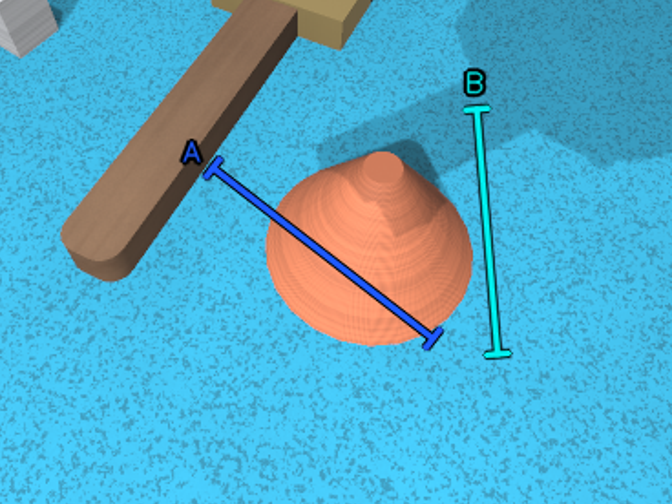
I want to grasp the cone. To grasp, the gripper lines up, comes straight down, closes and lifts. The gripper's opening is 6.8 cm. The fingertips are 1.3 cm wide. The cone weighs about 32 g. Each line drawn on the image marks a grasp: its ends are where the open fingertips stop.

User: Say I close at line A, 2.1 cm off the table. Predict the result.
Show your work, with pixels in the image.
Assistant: Open fingertips: (213, 167) and (433, 338)
Way in: clear.
The fingers overlap it by 0.3 cm from their tips.
They only catch its edge, so the first finger pushes it aside.
Answer: A finger catches its edge, and pushes it aside.
